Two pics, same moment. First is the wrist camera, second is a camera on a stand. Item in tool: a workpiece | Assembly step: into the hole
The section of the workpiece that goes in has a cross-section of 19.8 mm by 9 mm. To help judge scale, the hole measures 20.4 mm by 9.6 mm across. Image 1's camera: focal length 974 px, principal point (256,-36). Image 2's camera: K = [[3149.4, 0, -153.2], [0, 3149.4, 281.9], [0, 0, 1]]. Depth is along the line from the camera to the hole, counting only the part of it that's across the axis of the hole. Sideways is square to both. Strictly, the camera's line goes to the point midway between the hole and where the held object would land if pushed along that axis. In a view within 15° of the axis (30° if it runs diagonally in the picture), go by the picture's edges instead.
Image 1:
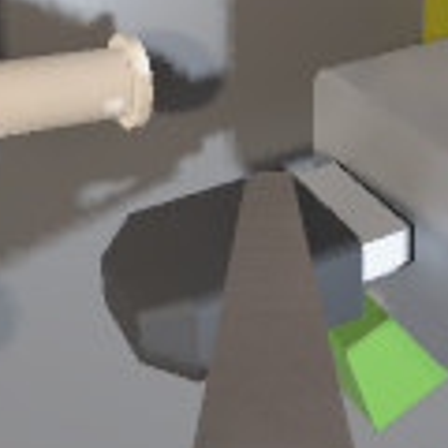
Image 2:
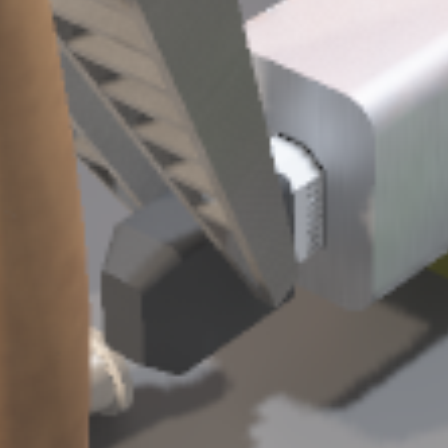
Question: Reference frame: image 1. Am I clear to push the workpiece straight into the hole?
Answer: Yes. It's lined up and straight, so push it straight in.
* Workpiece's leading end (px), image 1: (371,218)
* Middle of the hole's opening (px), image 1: (372,218)
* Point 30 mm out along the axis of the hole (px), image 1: (191,282)
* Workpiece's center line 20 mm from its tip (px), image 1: (254,260)
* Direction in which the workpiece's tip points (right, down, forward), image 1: [0.88, -0.18, 0.44]
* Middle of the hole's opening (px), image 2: (301,197)
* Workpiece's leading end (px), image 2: (300,198)
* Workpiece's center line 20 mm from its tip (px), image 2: (213,257)
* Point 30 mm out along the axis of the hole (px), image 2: (168,285)
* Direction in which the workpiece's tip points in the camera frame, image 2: [0.73, -0.45, 0.51]
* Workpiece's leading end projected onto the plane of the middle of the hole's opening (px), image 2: (301,197)
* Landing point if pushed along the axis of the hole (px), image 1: (372,217)
